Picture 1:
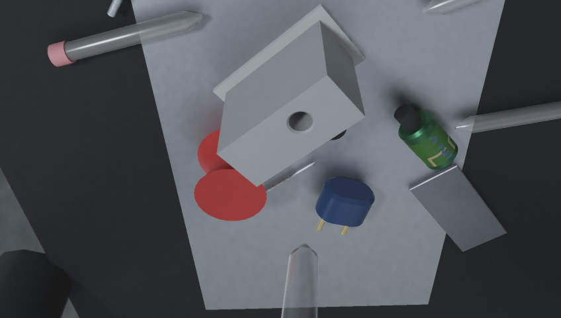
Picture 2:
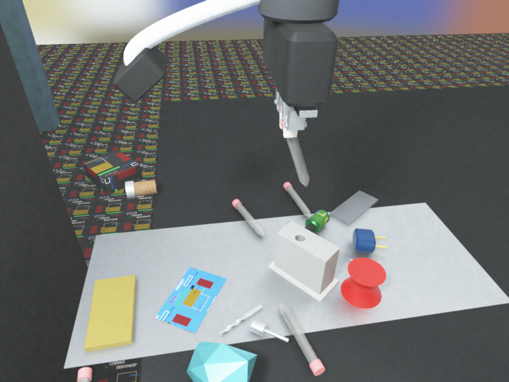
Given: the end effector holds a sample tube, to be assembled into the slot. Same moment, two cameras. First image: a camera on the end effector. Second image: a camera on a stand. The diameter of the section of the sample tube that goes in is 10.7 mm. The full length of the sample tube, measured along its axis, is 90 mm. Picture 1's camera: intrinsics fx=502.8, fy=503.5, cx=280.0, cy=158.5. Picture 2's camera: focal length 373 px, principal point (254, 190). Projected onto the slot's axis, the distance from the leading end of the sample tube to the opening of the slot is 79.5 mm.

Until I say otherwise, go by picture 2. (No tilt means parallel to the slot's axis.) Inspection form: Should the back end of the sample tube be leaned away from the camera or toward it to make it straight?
The back end should be leaned 11° away from the camera.
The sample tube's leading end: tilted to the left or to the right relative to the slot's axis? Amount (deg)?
17° right
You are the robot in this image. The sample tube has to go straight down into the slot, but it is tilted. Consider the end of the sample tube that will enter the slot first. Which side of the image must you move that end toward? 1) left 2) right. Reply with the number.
1
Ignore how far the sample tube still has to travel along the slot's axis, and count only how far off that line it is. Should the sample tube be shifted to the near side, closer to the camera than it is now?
No
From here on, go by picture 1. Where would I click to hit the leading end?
(304, 246)
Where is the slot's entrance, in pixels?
(300, 122)
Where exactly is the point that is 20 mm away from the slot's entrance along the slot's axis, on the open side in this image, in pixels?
(302, 148)
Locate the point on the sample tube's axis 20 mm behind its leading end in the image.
(302, 276)
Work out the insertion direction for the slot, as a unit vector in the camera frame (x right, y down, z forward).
[0.00, -0.64, 0.76]
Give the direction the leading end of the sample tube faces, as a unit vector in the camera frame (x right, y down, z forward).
[0.09, -0.35, 0.93]
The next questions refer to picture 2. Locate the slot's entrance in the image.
(300, 237)
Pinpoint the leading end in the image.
(306, 185)
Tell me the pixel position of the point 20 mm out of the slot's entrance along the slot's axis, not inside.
(301, 225)
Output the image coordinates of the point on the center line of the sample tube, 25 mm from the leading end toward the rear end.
(301, 169)
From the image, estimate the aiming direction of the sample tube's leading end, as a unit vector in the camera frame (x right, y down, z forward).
[0.31, 0.69, 0.66]
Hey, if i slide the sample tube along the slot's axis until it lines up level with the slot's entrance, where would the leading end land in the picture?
(300, 238)
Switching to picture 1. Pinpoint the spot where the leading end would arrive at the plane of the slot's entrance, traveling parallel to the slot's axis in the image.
(298, 122)
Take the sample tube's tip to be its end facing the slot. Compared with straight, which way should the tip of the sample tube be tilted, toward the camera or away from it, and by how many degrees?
Toward the camera, 20°
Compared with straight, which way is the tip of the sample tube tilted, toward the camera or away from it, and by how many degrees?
Away from the camera, 20°
